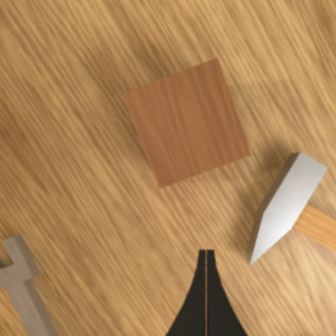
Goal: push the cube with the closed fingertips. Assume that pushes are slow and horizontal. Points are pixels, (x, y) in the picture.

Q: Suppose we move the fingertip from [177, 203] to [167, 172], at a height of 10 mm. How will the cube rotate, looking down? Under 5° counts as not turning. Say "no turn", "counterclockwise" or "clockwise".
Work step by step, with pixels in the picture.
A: In the picture, it goes mostly up.
The center of mass is at [190, 131]. Projected to the push's height, it's at [192, 135].
The push's line passes left of the center of mass.
Pushing up, left of the center of mass, turns it clockwise.
Answer: clockwise
